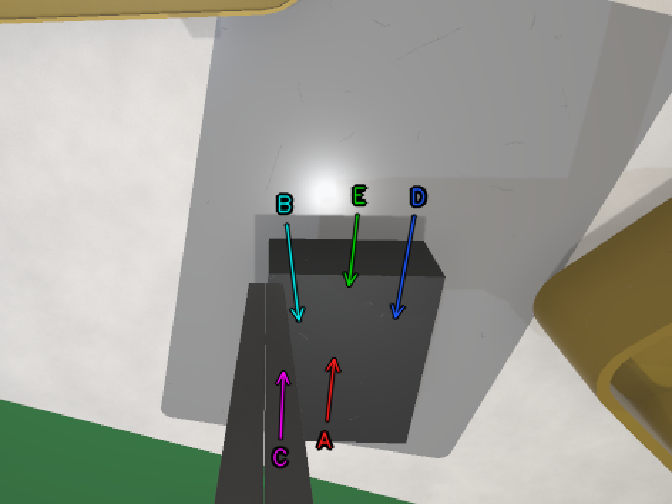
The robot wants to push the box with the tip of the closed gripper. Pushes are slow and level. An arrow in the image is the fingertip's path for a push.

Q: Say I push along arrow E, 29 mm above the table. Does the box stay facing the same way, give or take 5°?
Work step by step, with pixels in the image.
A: The push goes from [357, 215] to [349, 285].
In the image, it goes mostly down.
The center of mass is at [340, 345]. Projected to the push's height, it's at [342, 353].
The push's line passes through the center of mass.
Pushing down, through the center of mass, slides it with almost no turn.
Answer: Yes
